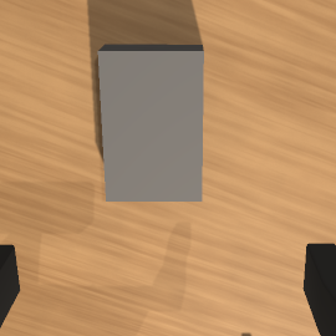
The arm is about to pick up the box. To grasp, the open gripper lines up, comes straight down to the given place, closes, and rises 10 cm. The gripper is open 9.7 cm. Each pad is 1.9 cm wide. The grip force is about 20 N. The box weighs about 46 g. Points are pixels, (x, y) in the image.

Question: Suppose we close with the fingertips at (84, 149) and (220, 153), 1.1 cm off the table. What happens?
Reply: It's held firmly, and lifts cleanly.
